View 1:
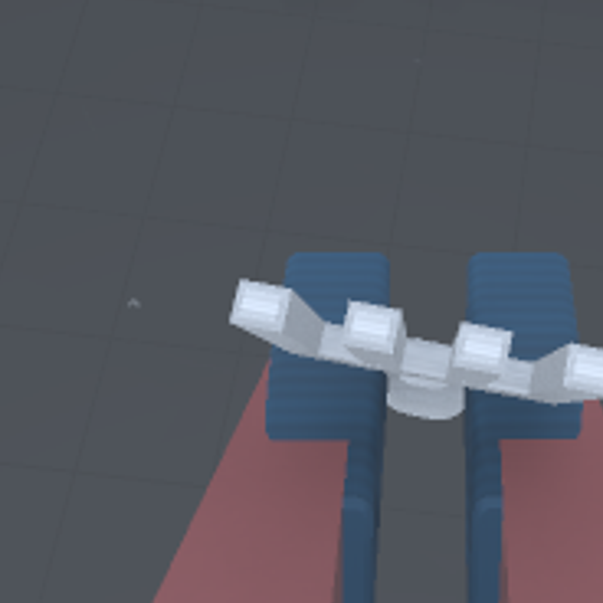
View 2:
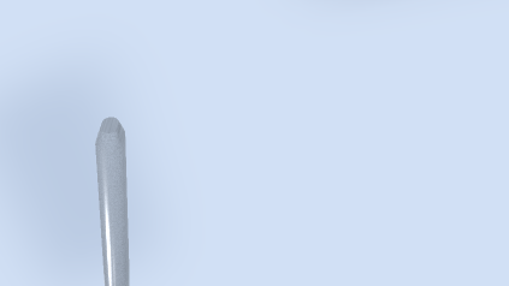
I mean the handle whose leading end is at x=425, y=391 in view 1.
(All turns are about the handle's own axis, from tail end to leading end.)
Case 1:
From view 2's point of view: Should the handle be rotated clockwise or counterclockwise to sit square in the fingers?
Clockwise
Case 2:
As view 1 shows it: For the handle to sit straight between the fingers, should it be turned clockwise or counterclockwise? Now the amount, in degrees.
Counterclockwise, 10°
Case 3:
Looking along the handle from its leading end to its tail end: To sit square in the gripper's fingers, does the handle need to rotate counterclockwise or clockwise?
Clockwise
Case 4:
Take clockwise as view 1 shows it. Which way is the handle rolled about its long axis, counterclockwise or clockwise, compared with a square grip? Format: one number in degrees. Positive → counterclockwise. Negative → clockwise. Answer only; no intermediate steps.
-10
